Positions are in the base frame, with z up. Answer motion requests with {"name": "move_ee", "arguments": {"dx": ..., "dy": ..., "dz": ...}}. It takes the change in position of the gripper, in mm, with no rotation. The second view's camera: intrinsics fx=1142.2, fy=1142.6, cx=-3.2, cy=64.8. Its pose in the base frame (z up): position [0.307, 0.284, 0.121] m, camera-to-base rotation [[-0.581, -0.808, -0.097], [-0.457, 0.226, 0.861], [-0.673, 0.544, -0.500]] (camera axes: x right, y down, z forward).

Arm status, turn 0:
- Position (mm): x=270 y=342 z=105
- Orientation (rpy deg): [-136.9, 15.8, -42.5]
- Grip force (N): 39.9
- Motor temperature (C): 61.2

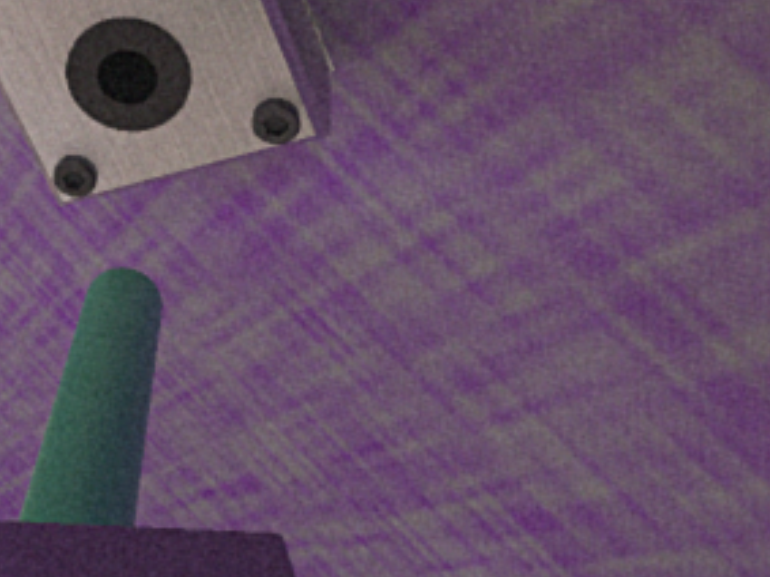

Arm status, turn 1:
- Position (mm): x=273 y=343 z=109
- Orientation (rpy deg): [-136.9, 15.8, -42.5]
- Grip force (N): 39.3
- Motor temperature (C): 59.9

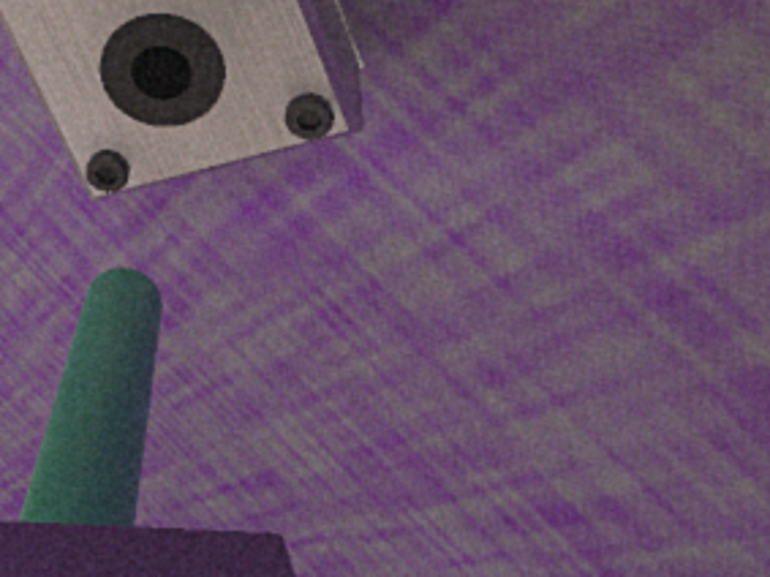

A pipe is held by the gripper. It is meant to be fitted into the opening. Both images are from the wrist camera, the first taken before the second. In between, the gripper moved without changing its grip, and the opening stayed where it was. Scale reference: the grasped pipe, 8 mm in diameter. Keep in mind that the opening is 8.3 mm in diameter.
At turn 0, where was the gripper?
x=270 y=342 z=105
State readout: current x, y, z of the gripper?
x=273 y=343 z=109
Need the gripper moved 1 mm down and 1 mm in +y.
{"name": "move_ee", "arguments": {"dx": 0, "dy": 1, "dz": -1}}
